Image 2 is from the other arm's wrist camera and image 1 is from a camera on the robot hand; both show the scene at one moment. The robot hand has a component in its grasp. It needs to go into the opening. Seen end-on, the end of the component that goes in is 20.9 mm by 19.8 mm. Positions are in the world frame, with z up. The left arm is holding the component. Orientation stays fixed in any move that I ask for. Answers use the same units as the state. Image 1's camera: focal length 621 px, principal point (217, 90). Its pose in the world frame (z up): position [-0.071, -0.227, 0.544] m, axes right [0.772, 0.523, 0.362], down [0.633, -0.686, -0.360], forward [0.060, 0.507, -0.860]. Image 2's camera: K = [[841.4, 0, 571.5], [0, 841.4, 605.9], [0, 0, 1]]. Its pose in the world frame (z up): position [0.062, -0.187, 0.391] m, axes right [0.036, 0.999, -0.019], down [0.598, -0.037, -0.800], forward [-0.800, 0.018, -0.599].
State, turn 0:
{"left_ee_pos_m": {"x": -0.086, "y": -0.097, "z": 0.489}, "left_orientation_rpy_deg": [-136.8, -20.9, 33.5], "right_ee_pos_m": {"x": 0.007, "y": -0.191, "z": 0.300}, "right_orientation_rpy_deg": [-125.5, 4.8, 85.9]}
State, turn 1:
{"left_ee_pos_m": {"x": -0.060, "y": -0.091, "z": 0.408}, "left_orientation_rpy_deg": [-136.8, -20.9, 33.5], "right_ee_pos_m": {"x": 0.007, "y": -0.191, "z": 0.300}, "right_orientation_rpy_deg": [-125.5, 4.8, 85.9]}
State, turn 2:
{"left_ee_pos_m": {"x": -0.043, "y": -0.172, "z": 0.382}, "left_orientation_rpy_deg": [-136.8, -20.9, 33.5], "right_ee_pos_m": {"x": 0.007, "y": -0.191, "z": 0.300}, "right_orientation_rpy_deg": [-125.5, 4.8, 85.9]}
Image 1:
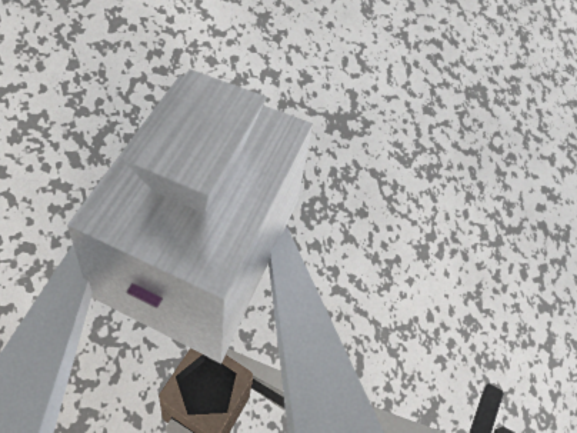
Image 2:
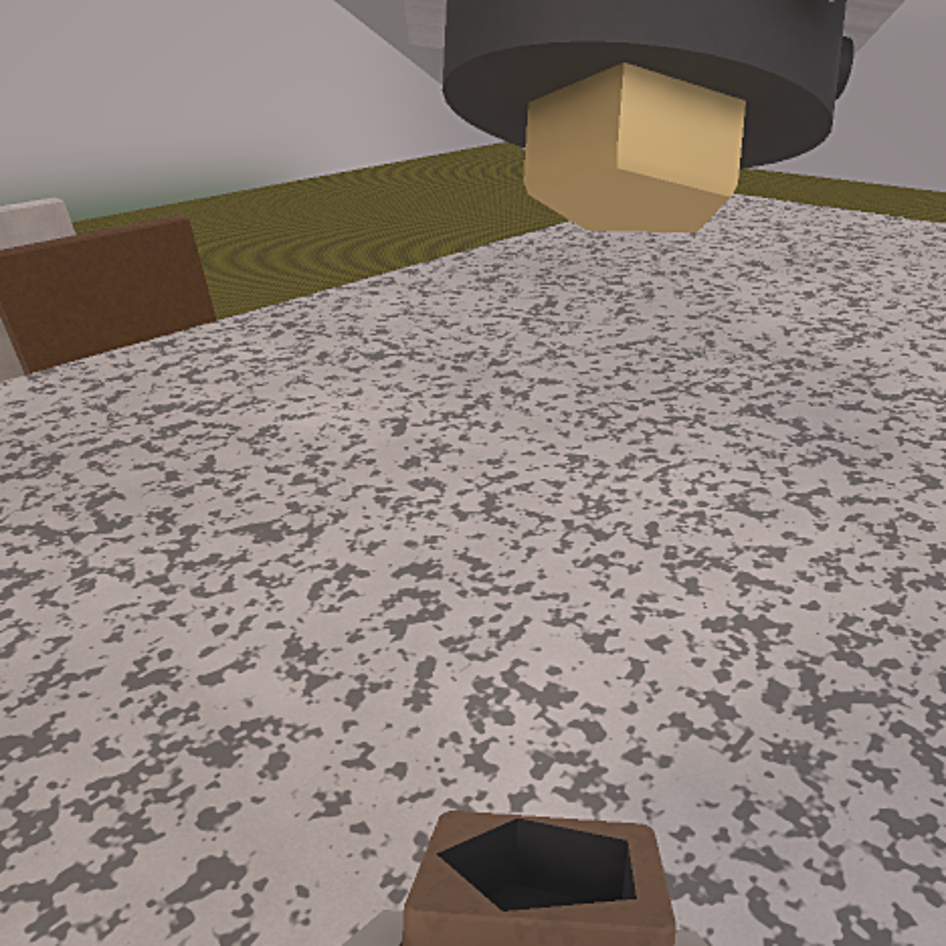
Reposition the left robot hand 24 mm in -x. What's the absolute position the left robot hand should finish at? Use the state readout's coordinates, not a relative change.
{"x": -0.067, "y": -0.172, "z": 0.382}

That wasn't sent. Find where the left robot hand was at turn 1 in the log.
{"x": -0.060, "y": -0.091, "z": 0.408}

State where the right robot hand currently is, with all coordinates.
{"x": 0.007, "y": -0.191, "z": 0.300}

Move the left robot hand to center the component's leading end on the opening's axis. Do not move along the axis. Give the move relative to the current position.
{"x": 0.004, "y": -0.004, "z": 0.003}
